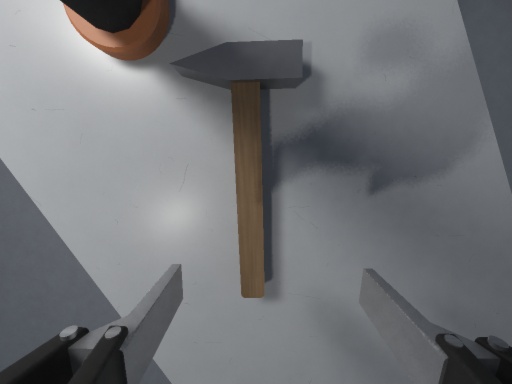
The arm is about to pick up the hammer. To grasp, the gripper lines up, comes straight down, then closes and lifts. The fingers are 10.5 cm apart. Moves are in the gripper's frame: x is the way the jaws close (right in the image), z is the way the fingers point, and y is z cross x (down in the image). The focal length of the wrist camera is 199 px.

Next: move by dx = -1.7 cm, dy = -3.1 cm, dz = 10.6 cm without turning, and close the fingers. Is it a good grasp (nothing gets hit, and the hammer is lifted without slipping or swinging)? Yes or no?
No

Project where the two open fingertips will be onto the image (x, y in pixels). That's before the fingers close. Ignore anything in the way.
(201, 193) and (298, 195)

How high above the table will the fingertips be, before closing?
1.6 cm

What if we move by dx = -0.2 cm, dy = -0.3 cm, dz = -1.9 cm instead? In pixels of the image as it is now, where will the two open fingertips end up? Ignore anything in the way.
(163, 301) and (377, 306)

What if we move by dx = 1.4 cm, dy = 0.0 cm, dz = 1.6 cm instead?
(212, 266) and (369, 270)

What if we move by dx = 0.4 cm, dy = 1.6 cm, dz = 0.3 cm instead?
(191, 301) and (360, 305)

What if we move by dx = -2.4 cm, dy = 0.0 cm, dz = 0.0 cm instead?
(140, 280) and (319, 284)

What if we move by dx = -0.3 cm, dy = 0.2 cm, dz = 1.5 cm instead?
(186, 270) and (344, 273)

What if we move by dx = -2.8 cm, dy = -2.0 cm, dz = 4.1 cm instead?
(164, 224) and (300, 227)

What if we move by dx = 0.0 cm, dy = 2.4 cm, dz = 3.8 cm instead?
(201, 278) and (332, 281)
